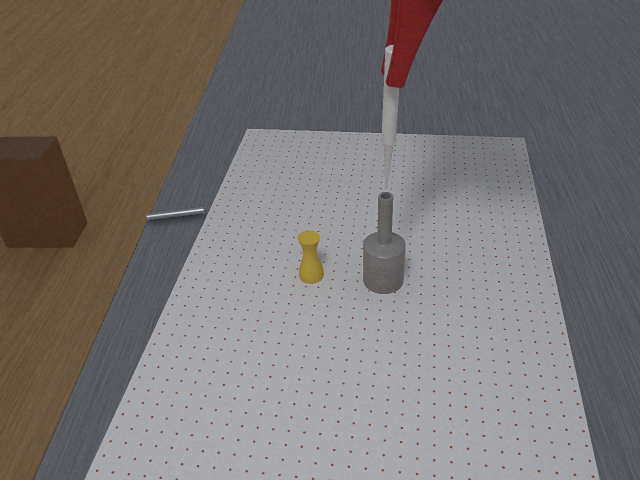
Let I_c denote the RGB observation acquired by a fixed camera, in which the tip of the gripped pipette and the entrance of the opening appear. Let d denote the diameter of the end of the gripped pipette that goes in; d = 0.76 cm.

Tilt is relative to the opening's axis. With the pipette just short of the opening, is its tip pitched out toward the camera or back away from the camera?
Back away from the camera
